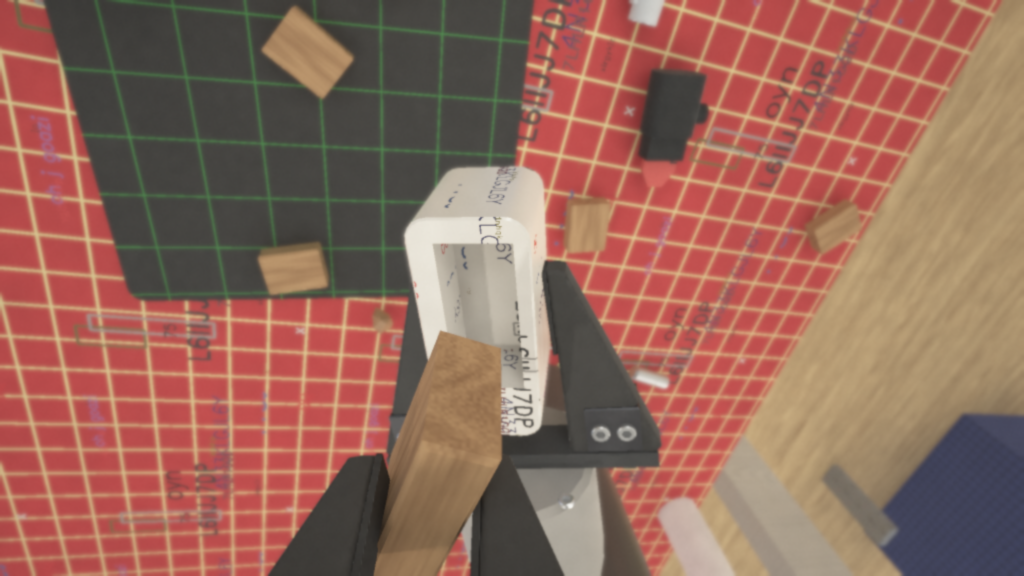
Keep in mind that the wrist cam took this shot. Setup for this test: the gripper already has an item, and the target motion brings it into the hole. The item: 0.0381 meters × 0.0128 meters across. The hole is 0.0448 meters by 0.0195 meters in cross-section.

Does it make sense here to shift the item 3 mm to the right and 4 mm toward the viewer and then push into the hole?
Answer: Not yet. Tilt the item's tail end 8 degrees to the left and 3 degrees away from the viewer, pivoting on its leading end. Turn it 25 degrees anticlockwise, as seen from its tail end. Then make that move, and push it straight in.
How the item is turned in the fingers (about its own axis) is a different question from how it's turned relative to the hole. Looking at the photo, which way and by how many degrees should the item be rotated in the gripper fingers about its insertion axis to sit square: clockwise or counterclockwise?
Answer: counterclockwise, 21°
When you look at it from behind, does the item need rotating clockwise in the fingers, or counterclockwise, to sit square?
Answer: counterclockwise
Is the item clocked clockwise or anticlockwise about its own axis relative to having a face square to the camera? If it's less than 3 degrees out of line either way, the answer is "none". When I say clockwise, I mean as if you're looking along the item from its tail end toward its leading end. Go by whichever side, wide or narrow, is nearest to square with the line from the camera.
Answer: Clockwise
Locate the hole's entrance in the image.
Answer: (481, 321)
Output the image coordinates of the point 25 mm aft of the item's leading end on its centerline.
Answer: (429, 502)
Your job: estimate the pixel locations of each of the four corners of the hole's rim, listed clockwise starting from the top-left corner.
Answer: (432, 243), (513, 243), (524, 388), (456, 385)
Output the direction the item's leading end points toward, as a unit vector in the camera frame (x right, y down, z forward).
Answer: [-0.02, -0.53, 0.85]
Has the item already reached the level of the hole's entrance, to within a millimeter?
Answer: No
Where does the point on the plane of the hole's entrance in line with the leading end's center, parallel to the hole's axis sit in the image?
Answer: (468, 328)
